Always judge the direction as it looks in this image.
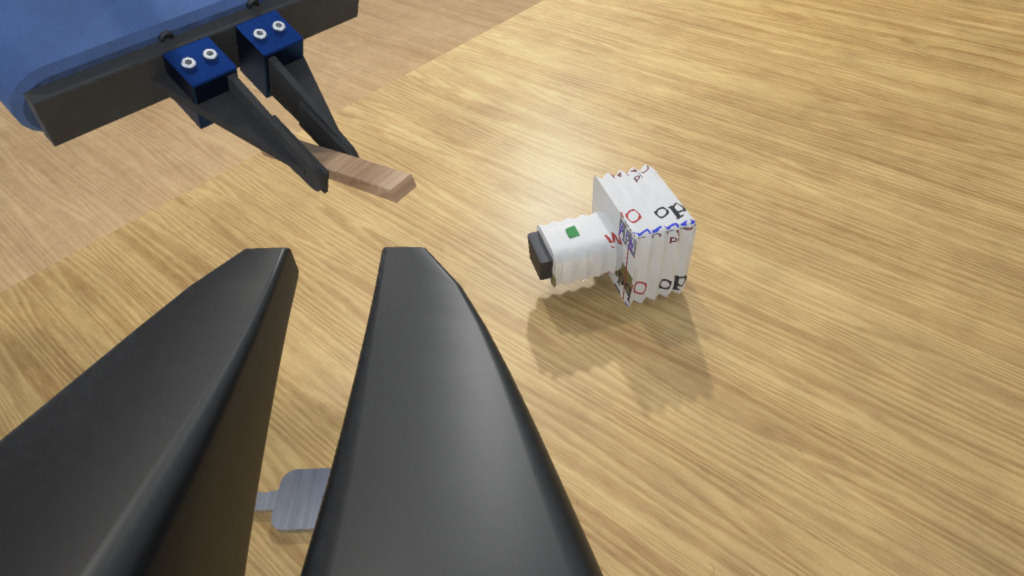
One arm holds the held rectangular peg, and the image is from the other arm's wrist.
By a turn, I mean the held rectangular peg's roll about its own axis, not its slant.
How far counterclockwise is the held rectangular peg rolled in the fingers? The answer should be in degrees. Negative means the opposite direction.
+7
